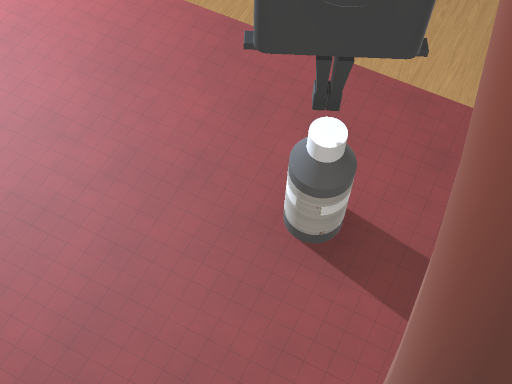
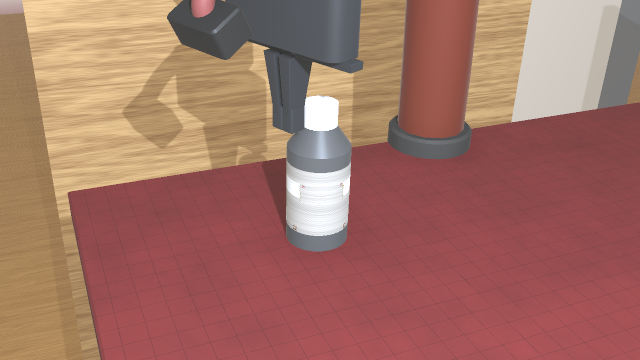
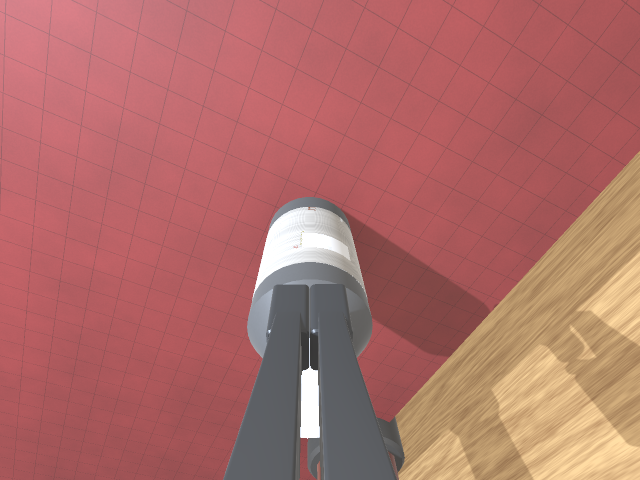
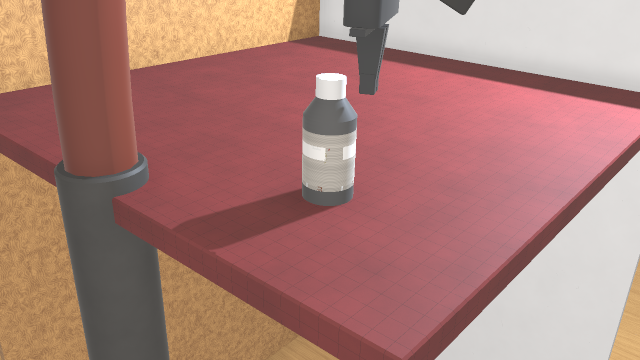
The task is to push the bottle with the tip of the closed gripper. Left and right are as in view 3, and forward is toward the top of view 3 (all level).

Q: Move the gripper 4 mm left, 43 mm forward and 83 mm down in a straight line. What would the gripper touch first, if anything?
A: Nothing
